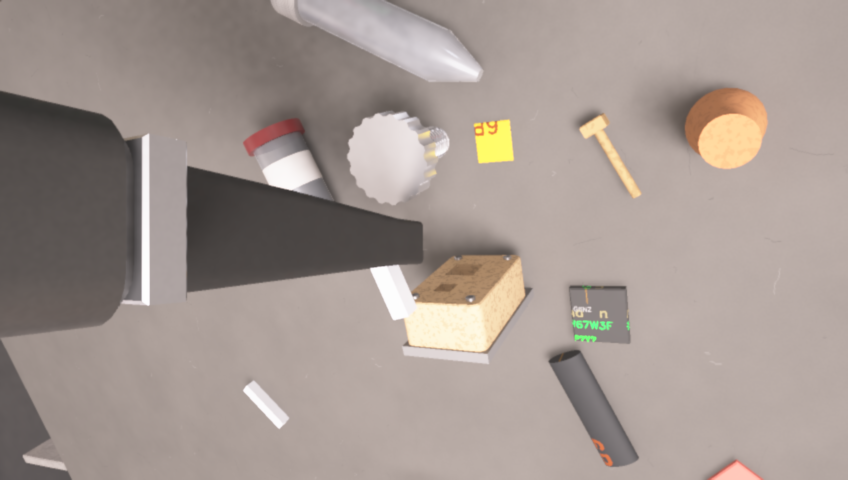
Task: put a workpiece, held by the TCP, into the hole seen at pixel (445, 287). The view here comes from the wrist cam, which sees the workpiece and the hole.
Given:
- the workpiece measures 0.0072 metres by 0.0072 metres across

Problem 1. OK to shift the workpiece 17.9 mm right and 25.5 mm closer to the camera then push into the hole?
No. That move goes the wrong way. Swing the workpiece's back end 12.8° right and 7.4° closer to the camera, pivoting on its tip. Shift the workpiece 17.9 mm right and 25.5 mm farther from the camera. Then push it straight in.

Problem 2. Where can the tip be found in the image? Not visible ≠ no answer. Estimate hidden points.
(405, 313)

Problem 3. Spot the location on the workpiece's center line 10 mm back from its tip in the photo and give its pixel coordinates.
(395, 290)

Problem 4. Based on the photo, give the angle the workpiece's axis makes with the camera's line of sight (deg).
75.1

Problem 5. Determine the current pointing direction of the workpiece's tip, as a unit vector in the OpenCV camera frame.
[0.39, 0.91, 0.15]

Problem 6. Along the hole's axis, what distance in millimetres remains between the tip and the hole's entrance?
2.3 mm

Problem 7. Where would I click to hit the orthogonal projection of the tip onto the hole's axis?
(444, 282)

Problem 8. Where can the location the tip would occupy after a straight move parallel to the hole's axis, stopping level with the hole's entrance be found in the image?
(406, 319)

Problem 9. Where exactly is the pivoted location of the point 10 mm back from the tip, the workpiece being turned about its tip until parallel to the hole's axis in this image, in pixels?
(400, 289)
